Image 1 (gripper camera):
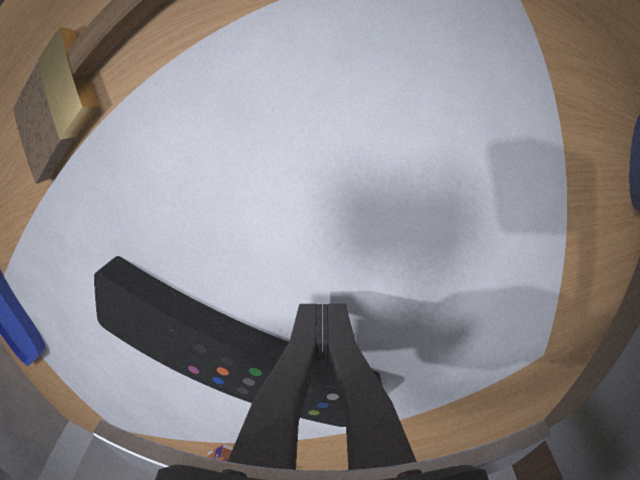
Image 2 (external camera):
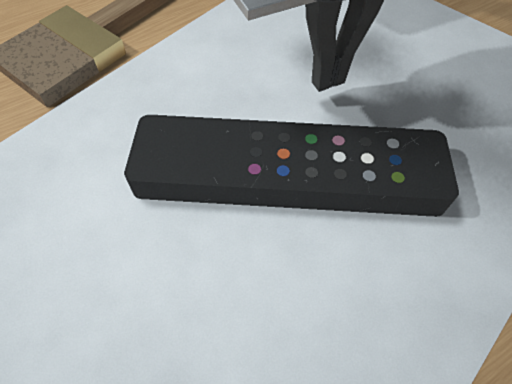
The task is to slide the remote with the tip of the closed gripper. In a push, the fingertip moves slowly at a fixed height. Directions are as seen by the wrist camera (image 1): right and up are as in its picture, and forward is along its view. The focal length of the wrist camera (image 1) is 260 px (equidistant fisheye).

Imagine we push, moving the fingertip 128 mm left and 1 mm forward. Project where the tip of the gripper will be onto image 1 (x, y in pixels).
[103, 294]

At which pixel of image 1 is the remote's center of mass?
[233, 361]

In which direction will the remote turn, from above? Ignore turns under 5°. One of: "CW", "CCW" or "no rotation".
CCW

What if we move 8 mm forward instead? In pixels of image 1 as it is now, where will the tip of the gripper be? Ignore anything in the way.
[322, 308]

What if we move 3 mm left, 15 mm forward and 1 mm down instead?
[315, 305]
